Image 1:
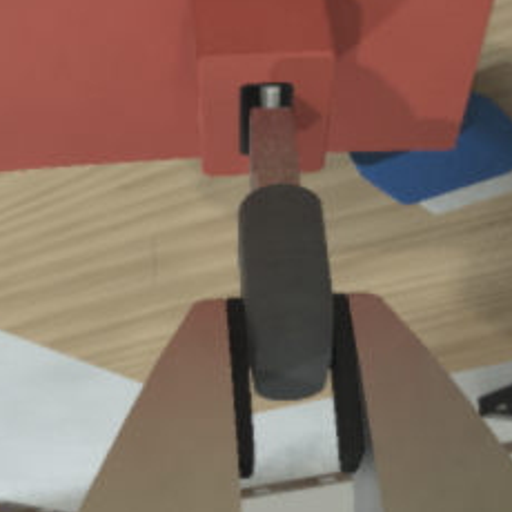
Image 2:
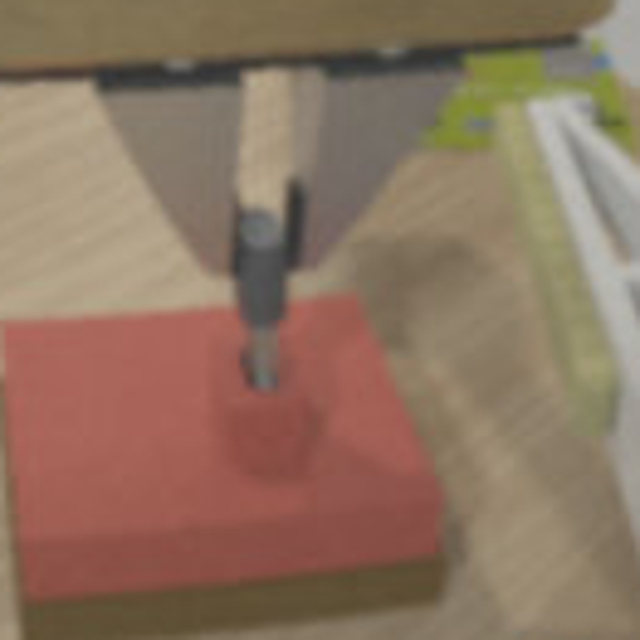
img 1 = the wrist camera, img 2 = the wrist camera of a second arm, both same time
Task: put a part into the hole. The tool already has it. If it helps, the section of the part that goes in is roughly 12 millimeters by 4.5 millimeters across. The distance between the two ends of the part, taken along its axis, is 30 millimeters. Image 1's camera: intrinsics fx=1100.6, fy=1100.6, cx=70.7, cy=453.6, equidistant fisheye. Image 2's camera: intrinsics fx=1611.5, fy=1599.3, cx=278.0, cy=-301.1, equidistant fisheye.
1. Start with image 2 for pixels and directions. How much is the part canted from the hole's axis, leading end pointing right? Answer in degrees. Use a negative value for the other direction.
+1

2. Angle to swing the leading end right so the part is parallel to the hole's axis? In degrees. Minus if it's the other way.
-1

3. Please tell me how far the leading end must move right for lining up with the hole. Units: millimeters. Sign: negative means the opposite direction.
-0.1

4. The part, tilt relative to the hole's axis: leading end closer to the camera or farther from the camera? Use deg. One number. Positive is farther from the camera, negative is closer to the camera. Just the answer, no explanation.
-1

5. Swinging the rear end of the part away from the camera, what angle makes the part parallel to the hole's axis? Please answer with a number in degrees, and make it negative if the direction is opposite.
-1
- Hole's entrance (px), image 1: (265, 120)
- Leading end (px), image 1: (268, 139)
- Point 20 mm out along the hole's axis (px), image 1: (281, 268)
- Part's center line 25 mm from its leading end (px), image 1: (288, 331)
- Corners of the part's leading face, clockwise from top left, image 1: (249, 106), (290, 105), (286, 170), (248, 171)
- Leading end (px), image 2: (258, 356)
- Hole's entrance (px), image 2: (258, 368)
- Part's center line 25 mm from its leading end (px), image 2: (259, 247)
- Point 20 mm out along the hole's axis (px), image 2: (259, 284)
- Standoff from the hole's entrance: 2.9 mm
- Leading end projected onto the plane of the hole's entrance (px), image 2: (258, 368)
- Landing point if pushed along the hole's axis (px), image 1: (266, 119)
